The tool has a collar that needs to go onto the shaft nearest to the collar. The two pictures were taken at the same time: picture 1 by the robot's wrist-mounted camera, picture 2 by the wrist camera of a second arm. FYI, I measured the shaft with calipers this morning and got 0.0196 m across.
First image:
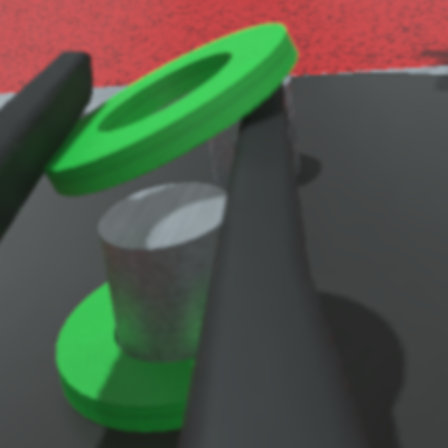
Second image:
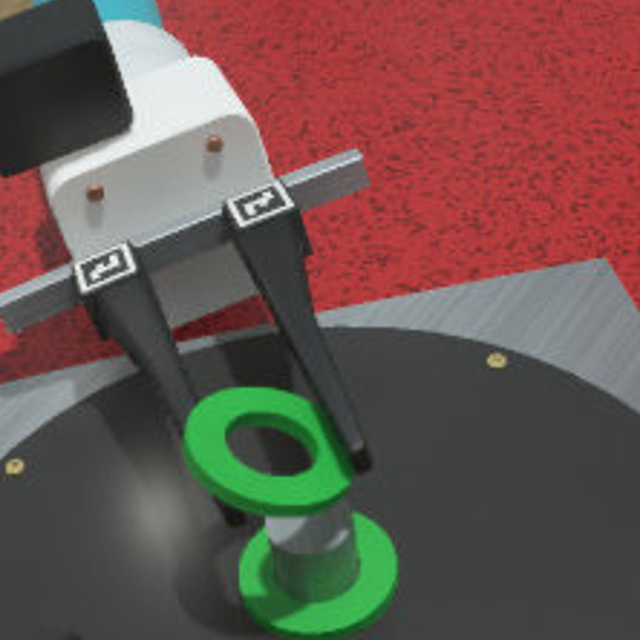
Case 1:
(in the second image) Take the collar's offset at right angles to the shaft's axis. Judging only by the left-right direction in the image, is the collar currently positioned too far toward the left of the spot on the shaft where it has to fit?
Yes

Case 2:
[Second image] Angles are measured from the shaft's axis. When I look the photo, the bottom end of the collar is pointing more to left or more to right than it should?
left

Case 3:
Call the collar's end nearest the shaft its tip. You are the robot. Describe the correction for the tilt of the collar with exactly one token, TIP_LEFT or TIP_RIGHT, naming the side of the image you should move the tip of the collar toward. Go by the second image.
TIP_RIGHT

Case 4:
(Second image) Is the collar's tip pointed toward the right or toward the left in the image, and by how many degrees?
Toward the left, 21°

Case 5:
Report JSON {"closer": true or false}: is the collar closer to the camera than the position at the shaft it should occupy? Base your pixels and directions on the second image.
{"closer": false}

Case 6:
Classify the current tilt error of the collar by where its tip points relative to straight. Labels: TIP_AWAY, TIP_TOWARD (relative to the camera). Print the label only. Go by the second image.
TIP_TOWARD

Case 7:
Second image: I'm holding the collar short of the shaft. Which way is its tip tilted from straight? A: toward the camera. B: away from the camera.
A
